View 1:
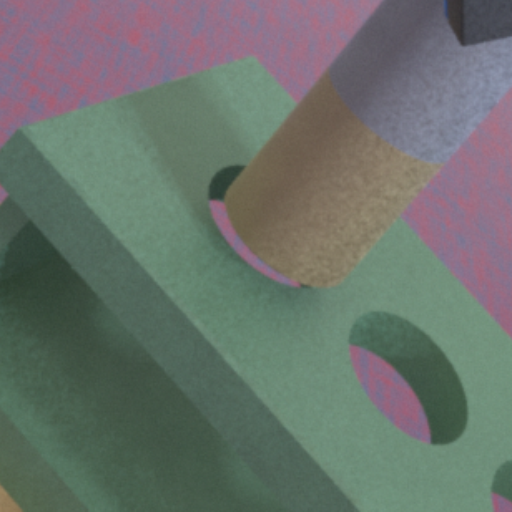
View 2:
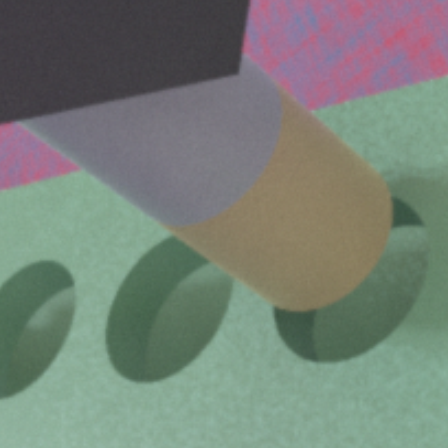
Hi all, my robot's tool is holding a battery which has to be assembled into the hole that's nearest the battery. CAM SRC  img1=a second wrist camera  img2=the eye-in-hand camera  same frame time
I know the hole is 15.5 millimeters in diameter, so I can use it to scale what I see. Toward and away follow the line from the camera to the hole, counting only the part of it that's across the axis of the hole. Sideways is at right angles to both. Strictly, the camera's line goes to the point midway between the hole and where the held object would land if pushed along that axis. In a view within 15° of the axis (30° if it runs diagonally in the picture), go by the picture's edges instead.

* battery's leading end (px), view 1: (285, 235)
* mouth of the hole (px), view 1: (273, 224)
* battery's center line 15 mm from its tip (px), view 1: (379, 123)
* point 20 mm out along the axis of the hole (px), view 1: (403, 94)
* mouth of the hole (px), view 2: (348, 276)
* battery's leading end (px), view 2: (318, 233)
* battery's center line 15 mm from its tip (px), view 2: (216, 151)
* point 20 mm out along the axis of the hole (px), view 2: (193, 158)
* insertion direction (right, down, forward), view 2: [0.68, 0.50, 0.53]
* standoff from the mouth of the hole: 0.0023 m
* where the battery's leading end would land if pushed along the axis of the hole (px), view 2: (334, 245)
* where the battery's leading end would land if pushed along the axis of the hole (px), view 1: (271, 249)

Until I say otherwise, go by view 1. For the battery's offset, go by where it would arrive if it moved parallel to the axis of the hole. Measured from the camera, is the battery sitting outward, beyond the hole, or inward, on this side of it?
Inward

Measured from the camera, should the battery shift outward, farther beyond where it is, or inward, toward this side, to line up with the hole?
Outward

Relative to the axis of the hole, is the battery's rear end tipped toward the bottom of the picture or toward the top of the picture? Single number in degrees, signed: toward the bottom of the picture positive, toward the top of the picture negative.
-5

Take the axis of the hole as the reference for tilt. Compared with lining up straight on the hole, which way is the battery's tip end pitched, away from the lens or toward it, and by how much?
Toward the lens, 4°

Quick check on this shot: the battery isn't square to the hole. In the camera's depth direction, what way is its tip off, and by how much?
Toward the camera, 4°

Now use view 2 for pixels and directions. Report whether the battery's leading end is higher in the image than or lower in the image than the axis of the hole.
higher

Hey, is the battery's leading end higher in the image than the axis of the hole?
yes
